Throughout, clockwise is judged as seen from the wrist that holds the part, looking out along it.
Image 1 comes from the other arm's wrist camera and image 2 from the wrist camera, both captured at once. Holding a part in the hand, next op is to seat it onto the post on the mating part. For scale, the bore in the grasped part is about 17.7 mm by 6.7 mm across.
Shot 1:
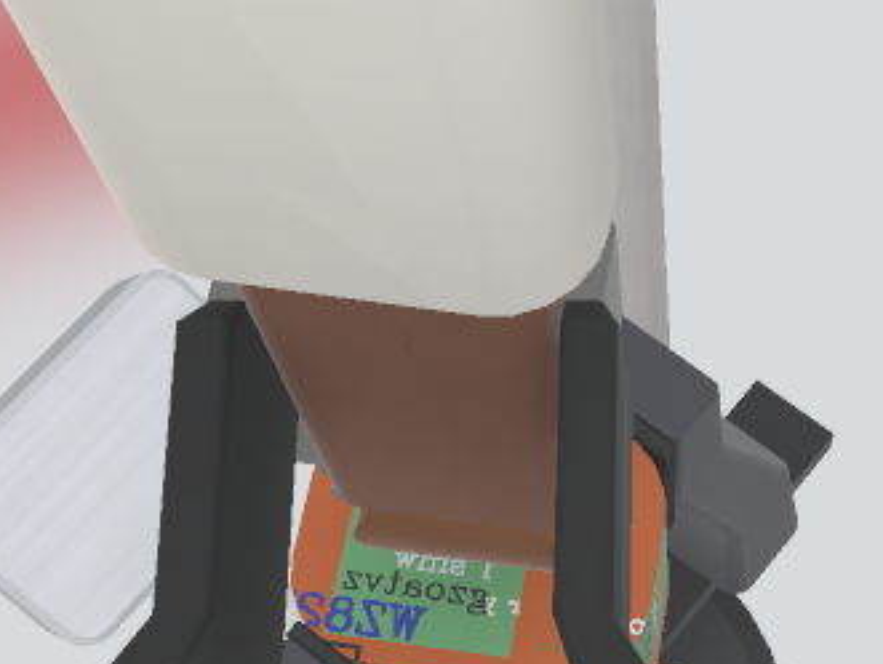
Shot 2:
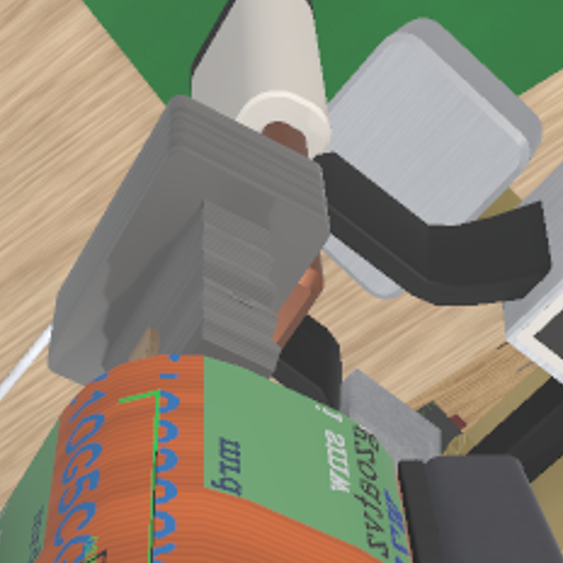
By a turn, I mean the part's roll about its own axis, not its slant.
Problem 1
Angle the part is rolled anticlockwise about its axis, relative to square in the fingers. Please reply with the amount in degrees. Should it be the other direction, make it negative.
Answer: -30
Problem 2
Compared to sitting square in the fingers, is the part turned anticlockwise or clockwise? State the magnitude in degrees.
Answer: clockwise, 30 degrees
